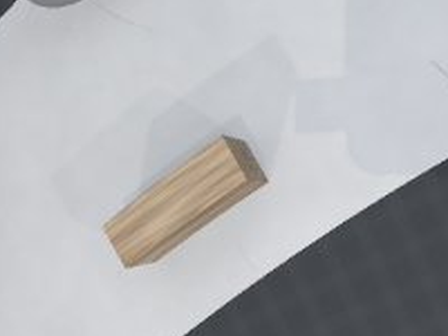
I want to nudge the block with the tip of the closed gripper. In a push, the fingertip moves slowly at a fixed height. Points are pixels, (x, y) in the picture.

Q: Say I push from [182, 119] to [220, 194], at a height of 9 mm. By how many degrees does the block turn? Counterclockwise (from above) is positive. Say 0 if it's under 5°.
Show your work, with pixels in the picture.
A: In the picture, it goes mostly down.
The center of mass is at [184, 202]. Projected to the push's height, it's at [190, 202].
The push's line passes right of the center of mass.
Pushing down, right of the center of mass, turns it clockwise.
Answer: -41
